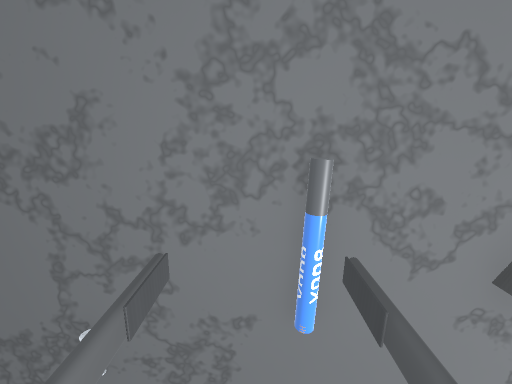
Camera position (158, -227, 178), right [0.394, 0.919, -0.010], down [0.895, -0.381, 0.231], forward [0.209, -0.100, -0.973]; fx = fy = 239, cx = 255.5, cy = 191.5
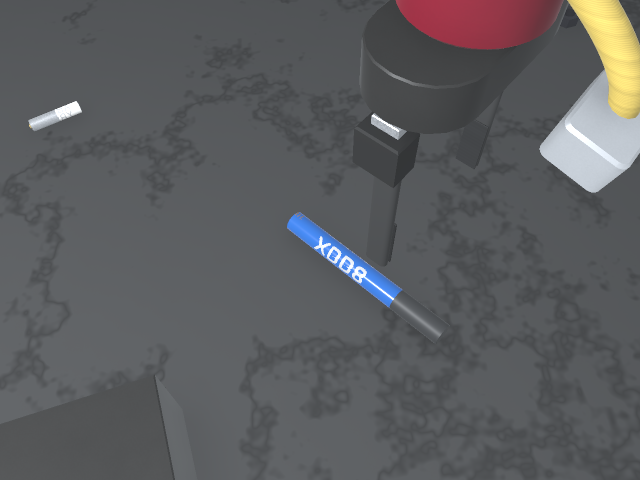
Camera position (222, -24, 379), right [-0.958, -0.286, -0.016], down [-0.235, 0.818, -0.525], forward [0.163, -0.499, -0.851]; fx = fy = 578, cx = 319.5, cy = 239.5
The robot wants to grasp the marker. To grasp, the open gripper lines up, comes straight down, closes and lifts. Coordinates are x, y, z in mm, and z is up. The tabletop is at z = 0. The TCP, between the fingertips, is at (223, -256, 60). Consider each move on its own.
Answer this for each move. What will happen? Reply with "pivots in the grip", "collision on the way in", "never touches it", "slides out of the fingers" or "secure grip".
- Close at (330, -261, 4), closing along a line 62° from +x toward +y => never touches it
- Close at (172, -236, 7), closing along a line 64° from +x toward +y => collision on the way in
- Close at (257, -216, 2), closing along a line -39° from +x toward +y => collision on the way in
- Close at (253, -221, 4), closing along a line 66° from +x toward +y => secure grip
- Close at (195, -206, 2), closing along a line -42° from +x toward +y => slides out of the fingers
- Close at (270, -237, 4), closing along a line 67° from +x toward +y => secure grip
